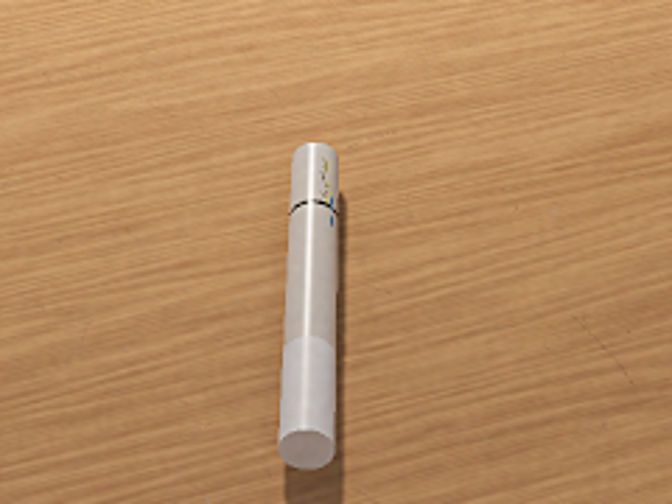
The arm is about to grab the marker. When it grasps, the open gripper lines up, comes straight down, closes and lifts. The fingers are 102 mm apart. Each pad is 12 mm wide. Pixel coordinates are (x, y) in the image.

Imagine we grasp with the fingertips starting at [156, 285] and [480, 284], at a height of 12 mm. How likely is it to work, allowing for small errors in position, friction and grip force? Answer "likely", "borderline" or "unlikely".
borderline
